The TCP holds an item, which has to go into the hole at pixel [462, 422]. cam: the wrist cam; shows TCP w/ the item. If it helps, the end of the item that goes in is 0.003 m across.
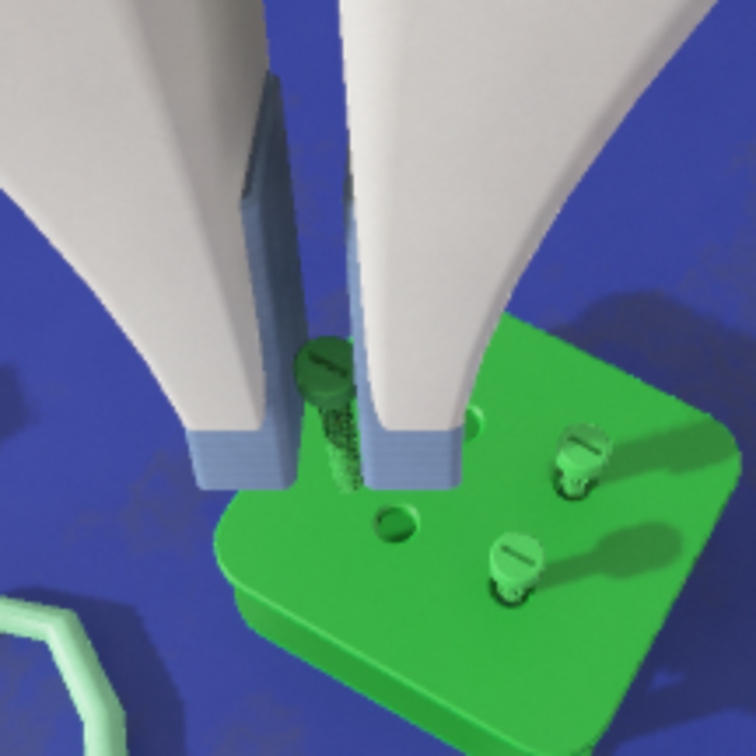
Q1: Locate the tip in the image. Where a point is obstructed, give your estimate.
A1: [349, 480]

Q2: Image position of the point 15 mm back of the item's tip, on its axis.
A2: [336, 414]

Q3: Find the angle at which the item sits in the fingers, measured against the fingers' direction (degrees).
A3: 21

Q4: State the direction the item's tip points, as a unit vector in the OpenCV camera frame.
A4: [-0.01, 0.37, 0.93]

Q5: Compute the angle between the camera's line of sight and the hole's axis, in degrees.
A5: 28

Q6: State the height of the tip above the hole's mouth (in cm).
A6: 1.3

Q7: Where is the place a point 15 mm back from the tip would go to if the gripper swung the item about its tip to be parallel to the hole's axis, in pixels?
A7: [339, 410]

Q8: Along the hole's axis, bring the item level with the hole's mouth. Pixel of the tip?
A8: [355, 528]

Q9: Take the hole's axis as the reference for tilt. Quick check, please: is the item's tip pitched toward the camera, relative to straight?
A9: No

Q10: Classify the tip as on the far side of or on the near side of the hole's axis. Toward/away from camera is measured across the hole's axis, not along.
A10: Near side

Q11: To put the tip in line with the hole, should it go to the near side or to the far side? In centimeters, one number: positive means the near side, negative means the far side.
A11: -1.3

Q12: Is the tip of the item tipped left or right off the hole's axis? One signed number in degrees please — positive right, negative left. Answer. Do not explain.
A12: 1
